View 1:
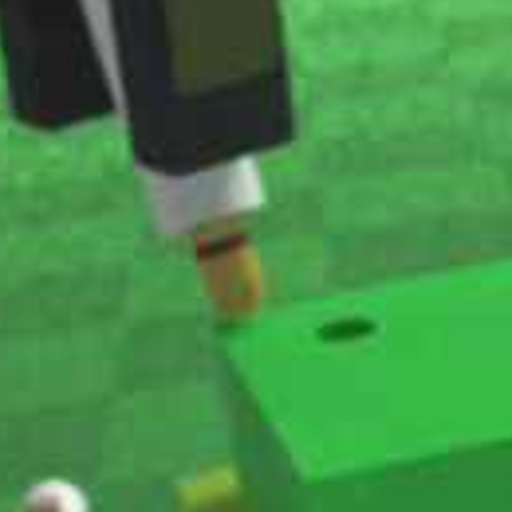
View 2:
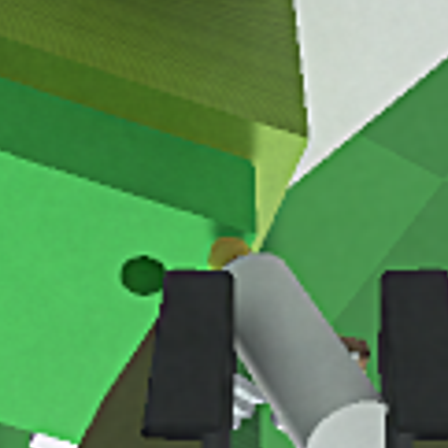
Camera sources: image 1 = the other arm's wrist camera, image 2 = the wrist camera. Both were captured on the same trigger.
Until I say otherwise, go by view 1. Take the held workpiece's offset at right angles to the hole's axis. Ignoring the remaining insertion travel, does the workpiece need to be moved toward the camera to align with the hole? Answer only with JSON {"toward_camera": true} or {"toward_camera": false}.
{"toward_camera": true}
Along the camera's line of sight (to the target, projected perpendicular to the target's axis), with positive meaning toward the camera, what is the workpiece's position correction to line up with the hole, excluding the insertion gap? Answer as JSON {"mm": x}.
{"mm": 6}
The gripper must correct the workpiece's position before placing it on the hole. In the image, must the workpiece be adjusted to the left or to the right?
To the right
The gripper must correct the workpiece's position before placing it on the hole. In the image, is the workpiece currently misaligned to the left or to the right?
To the left
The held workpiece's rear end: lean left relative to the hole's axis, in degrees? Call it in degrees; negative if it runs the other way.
10
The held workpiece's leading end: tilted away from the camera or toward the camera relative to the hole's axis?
Toward
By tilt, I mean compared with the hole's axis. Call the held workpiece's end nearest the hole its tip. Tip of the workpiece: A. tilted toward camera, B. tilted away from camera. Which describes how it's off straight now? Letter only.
A
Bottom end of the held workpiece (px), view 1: [244, 315]
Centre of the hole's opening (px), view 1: [343, 330]
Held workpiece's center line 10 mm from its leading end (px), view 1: [207, 204]
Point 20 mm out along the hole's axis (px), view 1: [311, 92]
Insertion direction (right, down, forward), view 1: [0.14, 0.85, 0.51]
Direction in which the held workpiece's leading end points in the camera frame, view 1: [0.31, 0.92, 0.22]
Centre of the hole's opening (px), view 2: [143, 276]
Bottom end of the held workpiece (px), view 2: [223, 248]
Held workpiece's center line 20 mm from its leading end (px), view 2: [291, 350]
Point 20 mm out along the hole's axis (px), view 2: [135, 386]
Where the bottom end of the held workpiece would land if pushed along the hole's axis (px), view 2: [223, 244]
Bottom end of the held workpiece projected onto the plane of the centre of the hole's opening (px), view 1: [245, 324]
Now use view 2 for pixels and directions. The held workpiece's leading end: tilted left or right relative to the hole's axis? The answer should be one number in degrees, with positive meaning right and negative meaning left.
-20
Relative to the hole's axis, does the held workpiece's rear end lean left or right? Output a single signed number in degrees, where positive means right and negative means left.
20
